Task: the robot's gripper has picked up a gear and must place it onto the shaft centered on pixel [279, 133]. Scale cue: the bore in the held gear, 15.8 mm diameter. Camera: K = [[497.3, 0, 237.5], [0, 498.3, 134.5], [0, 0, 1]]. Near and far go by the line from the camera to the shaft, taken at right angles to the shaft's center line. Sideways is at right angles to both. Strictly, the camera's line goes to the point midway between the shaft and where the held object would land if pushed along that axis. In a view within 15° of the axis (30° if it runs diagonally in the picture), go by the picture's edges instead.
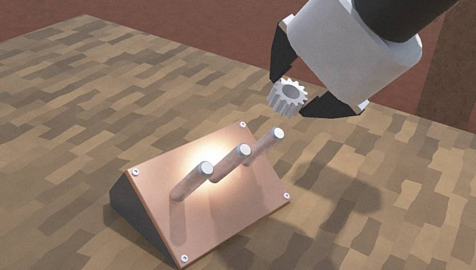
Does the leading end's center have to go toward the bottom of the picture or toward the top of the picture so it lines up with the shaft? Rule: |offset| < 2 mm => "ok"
down
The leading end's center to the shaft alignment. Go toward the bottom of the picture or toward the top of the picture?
down
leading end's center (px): [283, 104]
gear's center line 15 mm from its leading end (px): [290, 92]
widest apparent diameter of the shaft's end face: 11 px
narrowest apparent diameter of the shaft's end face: 8 px
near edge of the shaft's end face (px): [276, 135]
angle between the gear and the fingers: 14°
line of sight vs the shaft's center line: 43°
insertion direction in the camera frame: [-0.47, 0.43, 0.77]
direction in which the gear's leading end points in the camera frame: [-0.30, 0.60, 0.74]
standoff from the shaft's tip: 21.6 mm
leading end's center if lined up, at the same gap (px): [293, 121]
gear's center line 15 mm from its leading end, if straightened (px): [293, 95]
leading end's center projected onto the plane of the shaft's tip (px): [270, 116]
